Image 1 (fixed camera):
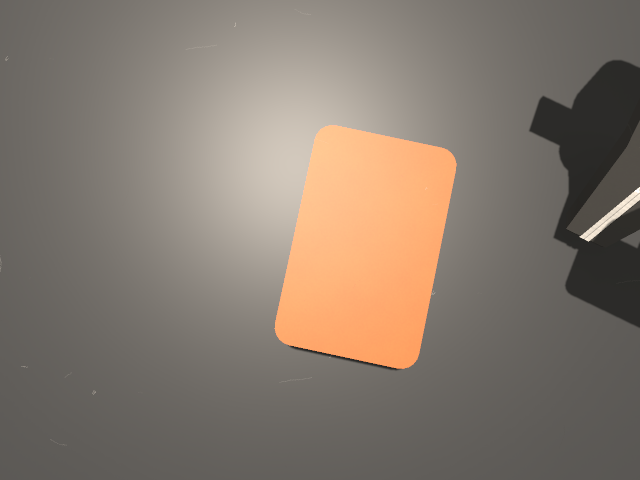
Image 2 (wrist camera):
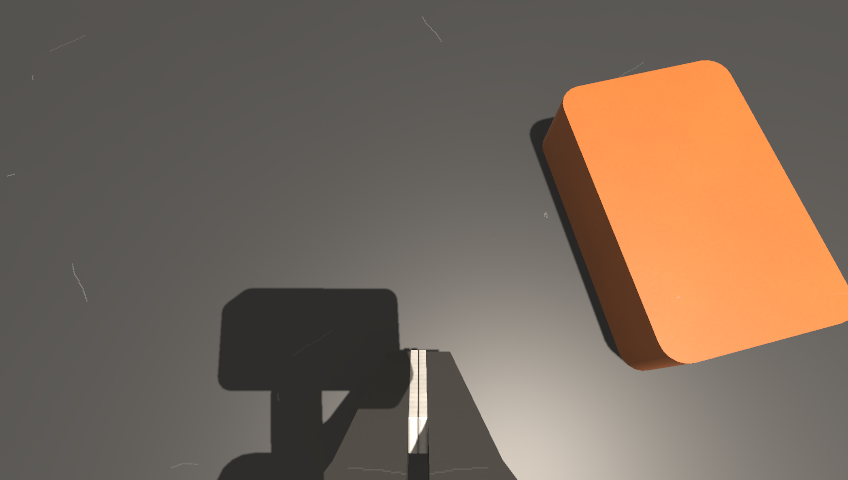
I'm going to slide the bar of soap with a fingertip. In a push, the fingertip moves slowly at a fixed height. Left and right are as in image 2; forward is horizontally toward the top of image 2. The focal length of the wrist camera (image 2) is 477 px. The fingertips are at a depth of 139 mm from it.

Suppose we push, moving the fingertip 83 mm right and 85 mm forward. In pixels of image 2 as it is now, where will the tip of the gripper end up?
[654, 115]

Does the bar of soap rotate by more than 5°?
Yes

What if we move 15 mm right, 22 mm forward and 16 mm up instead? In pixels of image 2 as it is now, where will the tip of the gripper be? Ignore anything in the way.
[472, 276]
